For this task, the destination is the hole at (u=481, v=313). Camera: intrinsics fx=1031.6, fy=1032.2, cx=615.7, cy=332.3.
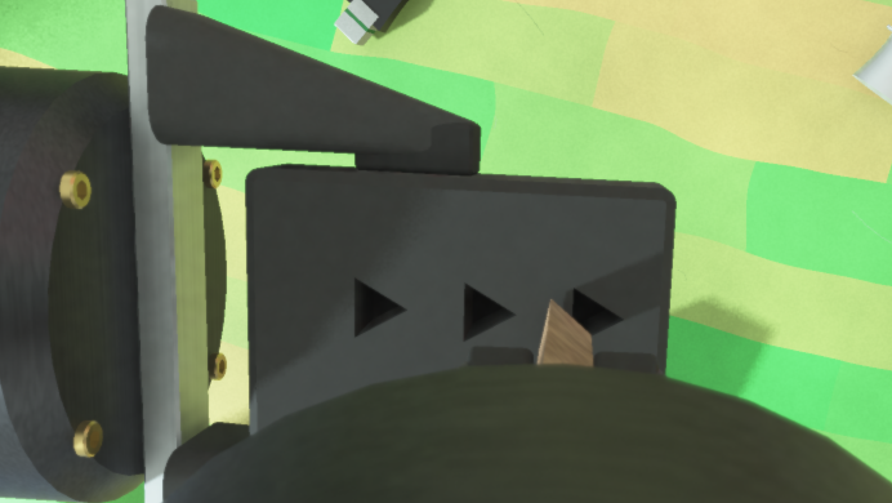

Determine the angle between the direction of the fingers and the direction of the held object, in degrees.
16.3 degrees
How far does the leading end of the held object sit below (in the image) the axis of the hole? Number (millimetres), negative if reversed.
2.1
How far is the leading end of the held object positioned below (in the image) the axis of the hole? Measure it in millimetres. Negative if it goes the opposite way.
2.1
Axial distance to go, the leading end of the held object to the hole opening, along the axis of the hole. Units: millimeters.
Unclear when looking along the axis: roughly 0 to 6 mm. A look from the side would help.
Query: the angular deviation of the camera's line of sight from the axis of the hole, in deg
11.8 degrees
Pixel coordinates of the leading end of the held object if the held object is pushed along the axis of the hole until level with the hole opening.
(560, 327)
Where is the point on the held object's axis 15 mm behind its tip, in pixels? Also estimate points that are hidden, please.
(559, 351)
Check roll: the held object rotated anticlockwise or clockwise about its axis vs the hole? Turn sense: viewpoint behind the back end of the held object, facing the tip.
clockwise
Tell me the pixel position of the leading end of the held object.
(560, 328)
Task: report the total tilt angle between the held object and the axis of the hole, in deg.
0.0 degrees
